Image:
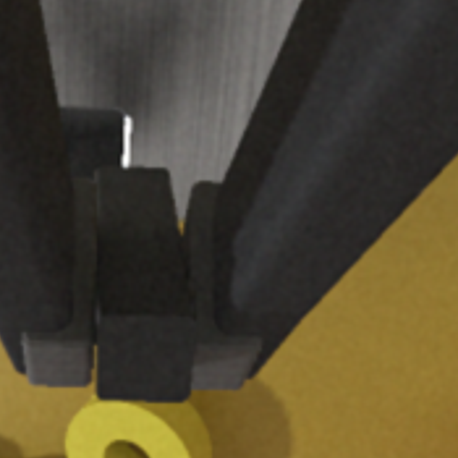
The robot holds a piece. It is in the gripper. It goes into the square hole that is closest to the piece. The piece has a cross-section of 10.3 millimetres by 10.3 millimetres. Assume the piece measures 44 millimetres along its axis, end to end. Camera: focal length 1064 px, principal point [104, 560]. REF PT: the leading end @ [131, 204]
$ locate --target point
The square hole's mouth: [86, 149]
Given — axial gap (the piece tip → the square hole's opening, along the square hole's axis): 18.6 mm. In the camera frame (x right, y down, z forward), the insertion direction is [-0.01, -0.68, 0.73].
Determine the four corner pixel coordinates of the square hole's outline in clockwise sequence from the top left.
[46, 108], [127, 110], [123, 188], [47, 186]
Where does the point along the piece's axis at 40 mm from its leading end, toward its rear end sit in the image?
[143, 343]
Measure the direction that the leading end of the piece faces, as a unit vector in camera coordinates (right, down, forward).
[-0.01, -0.63, 0.77]
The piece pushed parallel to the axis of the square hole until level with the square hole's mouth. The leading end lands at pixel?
[127, 150]
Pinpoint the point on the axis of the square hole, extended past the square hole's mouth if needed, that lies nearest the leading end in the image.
[85, 203]
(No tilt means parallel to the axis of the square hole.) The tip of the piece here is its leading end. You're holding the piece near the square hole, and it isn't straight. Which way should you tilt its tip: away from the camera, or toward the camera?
toward
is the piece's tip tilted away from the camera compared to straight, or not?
yes
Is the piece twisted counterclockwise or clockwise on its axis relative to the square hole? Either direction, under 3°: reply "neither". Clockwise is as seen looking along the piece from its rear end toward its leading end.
neither
